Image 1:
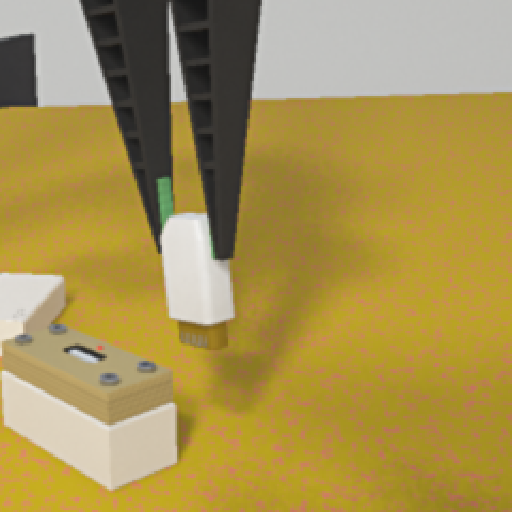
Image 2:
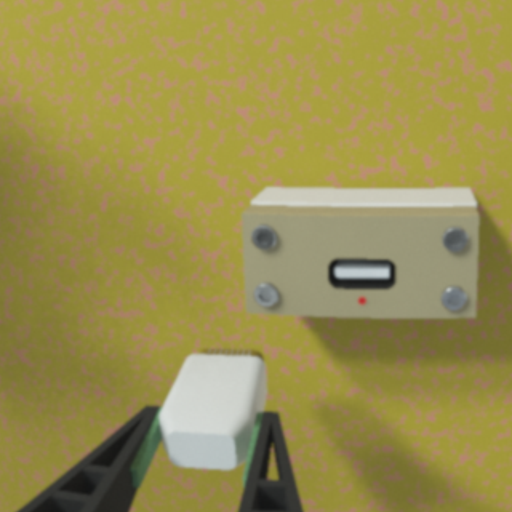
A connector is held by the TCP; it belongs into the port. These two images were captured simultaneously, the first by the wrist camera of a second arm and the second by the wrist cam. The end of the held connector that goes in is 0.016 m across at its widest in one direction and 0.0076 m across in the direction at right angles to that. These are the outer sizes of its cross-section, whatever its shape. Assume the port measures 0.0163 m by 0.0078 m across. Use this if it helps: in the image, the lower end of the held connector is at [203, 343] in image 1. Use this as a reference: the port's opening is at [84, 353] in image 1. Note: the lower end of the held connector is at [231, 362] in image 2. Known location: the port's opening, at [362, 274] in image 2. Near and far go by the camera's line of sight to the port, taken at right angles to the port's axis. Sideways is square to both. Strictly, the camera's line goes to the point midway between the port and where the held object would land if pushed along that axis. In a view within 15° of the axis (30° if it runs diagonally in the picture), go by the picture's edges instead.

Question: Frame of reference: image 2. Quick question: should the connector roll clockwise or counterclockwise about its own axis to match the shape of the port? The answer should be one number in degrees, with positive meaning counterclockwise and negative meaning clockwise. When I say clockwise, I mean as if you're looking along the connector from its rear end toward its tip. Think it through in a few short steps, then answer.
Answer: Across its tip, its midline runs from [199, 361] to [264, 363]
Matched to the port, that would run from [199, 361] to [264, 363]
So it's rolled about 0°
=> 0
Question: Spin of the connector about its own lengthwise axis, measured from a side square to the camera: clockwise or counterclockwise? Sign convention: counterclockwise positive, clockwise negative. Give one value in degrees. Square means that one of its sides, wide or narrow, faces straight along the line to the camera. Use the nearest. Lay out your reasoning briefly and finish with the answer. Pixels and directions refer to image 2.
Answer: Across its tip, its midline runs from [199, 361] to [264, 363]
Square to the camera, that would run from [200, 351] to [262, 372]
So it's rolled about 19° counterclockwise
=> +19
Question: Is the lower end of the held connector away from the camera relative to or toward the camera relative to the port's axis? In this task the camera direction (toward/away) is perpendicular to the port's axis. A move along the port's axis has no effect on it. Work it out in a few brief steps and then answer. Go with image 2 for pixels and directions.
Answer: Image 2: tip at [231, 362], port at [362, 274]
Image 1: tip at [203, 343], port at [84, 353]
Let g be the gap along the axis, d the offset away from image 2's camera, and s the offset to the right in image 2
s ≈ -19.8 mm
In image 2 it looks 29.2 mm out along the axis: 0.33 g + 0.93 d + 0.18 s = 29.2
In image 1 it looks 2.1 mm out along the axis: 0.93 g + 0.09 d + 0.36 s = 2.1
Solving: g = 6.7 mm, d = 32.8 mm
=> Away
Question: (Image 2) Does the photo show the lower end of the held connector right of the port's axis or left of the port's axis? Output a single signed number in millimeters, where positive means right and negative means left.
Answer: -19.8
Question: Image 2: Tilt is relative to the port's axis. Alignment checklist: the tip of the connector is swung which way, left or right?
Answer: left
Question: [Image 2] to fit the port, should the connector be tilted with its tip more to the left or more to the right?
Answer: right
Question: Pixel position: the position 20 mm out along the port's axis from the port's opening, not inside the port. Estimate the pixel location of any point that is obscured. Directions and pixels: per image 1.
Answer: [81, 294]
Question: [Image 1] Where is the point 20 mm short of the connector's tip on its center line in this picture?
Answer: [197, 280]
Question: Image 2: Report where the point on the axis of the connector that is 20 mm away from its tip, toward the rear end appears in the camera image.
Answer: [218, 401]
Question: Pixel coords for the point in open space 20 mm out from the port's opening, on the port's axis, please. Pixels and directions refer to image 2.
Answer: [354, 304]
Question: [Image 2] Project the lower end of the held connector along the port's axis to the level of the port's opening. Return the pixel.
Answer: [238, 351]
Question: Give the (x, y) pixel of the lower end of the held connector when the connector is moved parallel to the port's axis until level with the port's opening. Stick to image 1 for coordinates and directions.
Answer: [204, 363]
